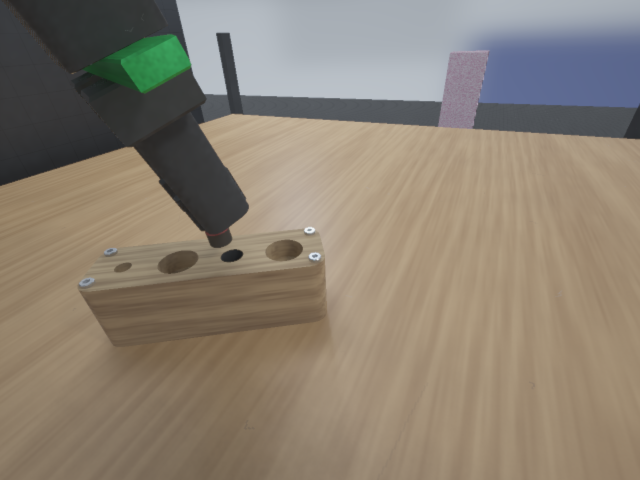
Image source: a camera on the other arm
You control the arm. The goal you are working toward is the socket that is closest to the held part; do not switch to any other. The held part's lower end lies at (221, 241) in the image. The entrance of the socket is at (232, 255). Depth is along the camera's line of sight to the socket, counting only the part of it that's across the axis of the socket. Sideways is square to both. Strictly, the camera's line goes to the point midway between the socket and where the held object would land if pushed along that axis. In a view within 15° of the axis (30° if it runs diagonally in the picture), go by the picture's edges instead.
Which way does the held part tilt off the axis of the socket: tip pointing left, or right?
right
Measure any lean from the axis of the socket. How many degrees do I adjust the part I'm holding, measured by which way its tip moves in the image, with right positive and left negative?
-5°
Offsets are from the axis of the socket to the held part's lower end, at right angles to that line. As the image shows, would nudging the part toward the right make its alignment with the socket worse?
No
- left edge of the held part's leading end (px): (210, 245)
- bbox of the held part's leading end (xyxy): [210, 235, 232, 248]
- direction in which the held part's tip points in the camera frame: [0.13, 0.82, 0.56]
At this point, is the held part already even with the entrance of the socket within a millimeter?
no
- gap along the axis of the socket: 9.6 mm
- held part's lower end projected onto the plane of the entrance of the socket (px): (225, 257)
